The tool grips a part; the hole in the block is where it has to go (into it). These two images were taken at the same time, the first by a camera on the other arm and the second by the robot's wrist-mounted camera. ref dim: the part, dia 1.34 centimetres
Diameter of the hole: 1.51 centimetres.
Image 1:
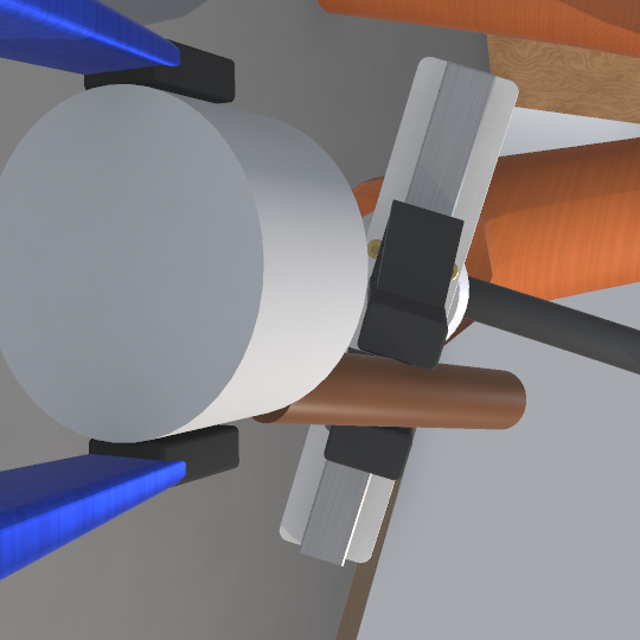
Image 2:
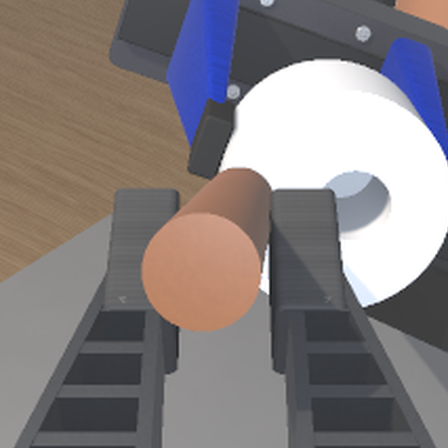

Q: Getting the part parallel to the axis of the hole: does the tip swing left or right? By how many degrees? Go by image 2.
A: 1° left
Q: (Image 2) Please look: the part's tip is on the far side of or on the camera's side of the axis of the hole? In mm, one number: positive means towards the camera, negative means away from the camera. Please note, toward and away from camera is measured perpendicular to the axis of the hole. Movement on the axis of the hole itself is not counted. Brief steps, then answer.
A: Image 2: tip at (239, 202), hole at (354, 206)
Image 1: tip at (266, 383), hole at (239, 241)
Let g be the gap along the axis, d the offset away from image 2's camera, and s the offset to the right in image 2
s ≈ -22.0 mm
In image 2 it looks -7.3 mm out along the axis: 0.36 g + 0.92 d + 0.14 s = -7.3
In image 1 it looks 5.5 mm out along the axis: 0.56 g - 0.74 d + 0.37 s = 5.5
Solving: g = 12.1 mm, d = -9.3 mm
=> +9.3
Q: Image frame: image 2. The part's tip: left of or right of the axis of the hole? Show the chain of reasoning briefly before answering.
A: Tip at (239, 202), hole at (354, 206)
Gap along the axis ≈ 12.1 mm
Pushed straight in, it lands at (239, 181)
Its miss has a component of 109.3 px left
Scale that way ≈ 4.98 px/mm
Offset = 109.3 / 4.98 = 21.9 mm
=> Left
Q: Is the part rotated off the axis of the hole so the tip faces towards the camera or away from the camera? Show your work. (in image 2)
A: Tip at (239, 202)
50 mm back along its center line: (218, 239)
If it were straight, that would be at (239, 323)
The difference has a component of 81.3 px towards the camera
At about 6.55 px/mm, that's 81.3 / 6.55 = 12.4 mm
Its back end leans asin(12.4 / 50) = 14° that way, so its tip points away from the camera
=> Away
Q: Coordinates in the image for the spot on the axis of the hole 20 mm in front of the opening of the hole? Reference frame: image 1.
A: (303, 244)
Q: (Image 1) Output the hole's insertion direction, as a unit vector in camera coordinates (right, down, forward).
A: [-0.46, 0.02, -0.89]
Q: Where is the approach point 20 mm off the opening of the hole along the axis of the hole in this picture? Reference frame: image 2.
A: (366, 244)
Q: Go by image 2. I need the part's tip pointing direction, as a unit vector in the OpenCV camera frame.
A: [0.07, -0.14, 0.99]
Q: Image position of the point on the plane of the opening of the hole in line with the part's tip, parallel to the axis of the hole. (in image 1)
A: (226, 390)
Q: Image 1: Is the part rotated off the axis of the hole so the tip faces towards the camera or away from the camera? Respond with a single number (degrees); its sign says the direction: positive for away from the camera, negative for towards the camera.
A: +12
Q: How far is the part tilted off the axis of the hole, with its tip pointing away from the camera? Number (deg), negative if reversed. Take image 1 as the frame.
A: +12
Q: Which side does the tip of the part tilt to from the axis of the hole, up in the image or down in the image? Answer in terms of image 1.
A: Up
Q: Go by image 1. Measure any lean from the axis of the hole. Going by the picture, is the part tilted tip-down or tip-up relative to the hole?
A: tip-up
